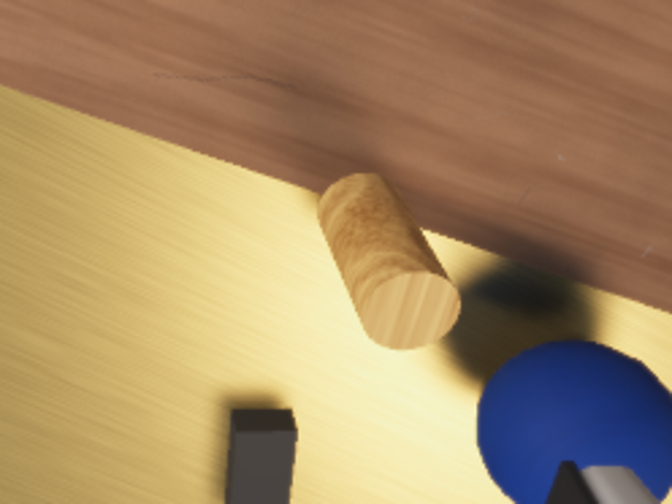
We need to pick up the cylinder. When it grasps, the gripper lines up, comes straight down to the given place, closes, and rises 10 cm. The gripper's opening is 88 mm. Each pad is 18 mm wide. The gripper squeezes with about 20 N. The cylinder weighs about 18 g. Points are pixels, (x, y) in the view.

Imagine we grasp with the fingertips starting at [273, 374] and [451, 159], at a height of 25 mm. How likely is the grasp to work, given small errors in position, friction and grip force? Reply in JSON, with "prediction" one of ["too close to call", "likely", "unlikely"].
{"prediction": "likely"}
